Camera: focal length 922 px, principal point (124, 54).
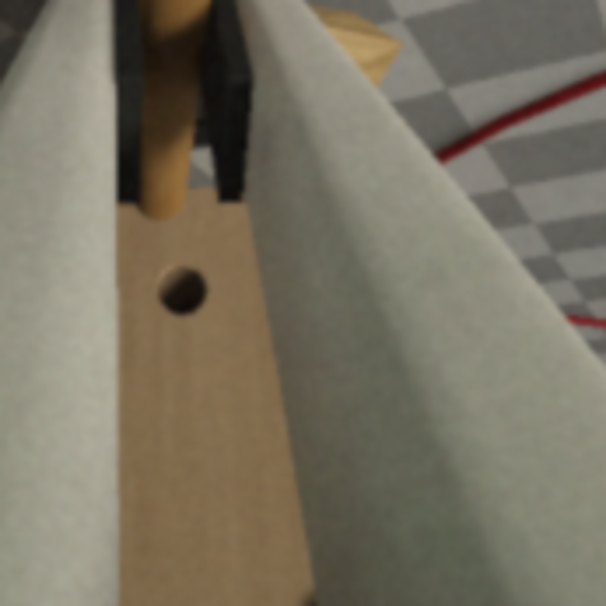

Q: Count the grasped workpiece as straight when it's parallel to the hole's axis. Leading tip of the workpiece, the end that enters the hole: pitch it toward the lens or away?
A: Away

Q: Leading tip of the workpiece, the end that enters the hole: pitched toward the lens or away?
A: Toward the lens

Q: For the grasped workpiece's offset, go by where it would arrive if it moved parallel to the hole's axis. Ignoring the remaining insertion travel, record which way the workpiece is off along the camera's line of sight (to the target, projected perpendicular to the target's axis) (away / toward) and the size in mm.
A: Away, 4.6 mm

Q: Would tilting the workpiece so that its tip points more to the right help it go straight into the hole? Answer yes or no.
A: yes

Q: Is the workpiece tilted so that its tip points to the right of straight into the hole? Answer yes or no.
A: no
